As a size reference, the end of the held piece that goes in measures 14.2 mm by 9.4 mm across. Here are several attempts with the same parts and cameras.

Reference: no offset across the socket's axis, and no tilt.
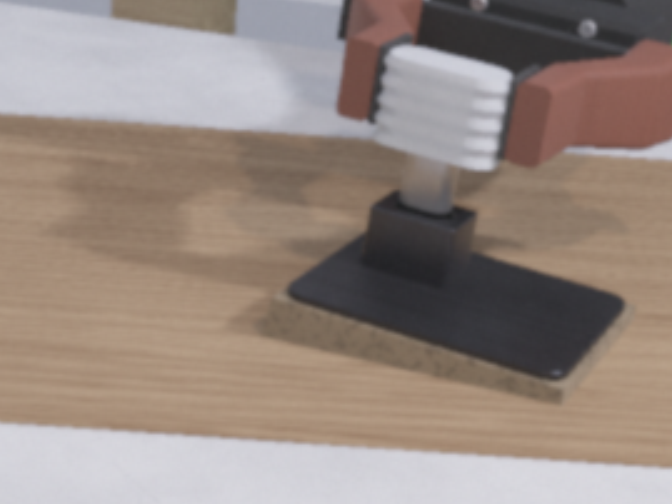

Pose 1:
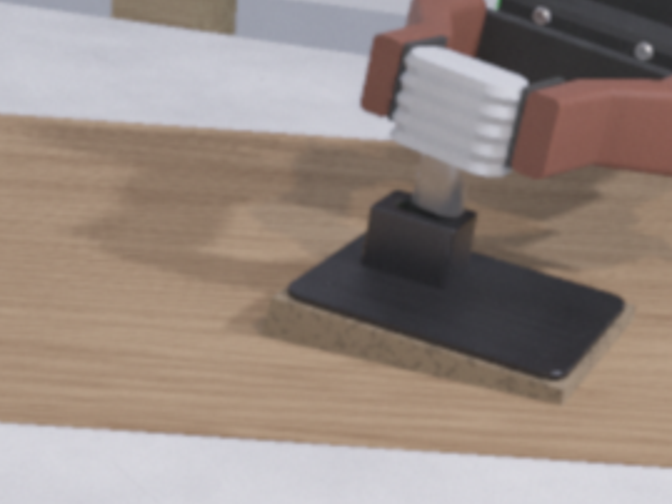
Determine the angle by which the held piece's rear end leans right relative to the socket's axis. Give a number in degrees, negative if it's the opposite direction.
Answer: +3

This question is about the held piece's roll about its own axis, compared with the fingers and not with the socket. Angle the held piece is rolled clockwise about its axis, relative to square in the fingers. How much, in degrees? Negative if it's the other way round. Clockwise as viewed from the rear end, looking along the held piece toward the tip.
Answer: 0

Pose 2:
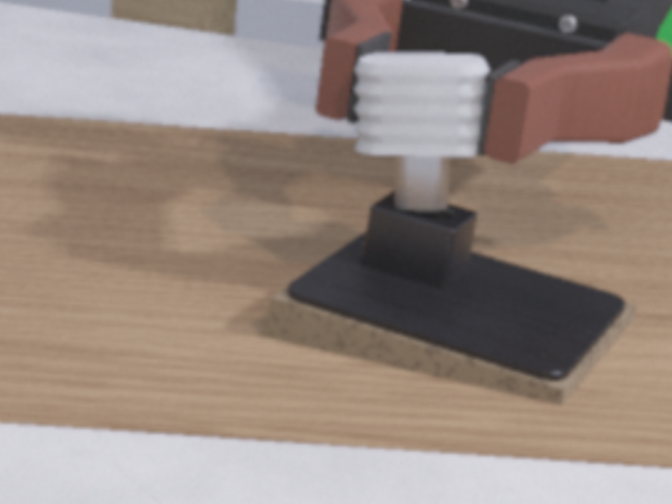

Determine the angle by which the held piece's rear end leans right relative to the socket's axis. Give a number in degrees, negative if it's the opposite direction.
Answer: -10

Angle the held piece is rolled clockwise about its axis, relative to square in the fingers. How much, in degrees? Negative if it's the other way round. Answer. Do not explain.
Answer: -17

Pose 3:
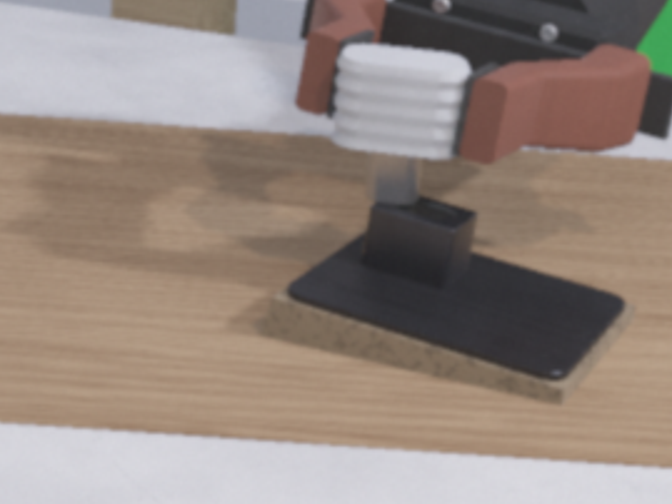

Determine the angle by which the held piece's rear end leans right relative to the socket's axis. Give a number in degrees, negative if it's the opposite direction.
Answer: -4

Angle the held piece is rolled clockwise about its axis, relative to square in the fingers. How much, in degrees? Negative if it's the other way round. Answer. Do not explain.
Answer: -17

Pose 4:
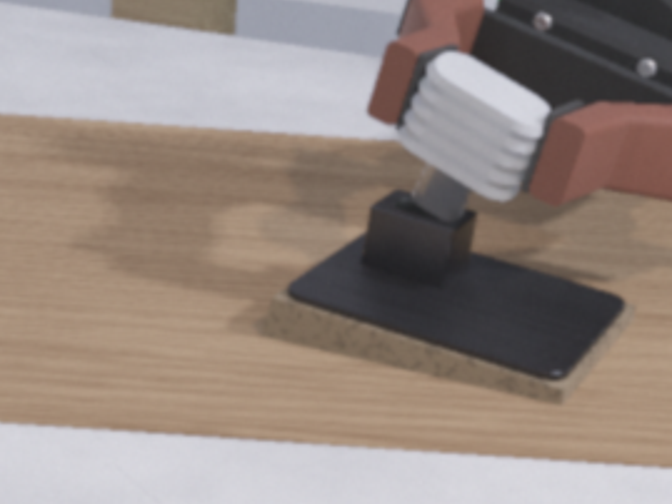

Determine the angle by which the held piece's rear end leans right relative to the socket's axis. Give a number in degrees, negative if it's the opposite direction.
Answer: +13

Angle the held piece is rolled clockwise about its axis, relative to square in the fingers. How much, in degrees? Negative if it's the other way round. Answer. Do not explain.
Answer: -7
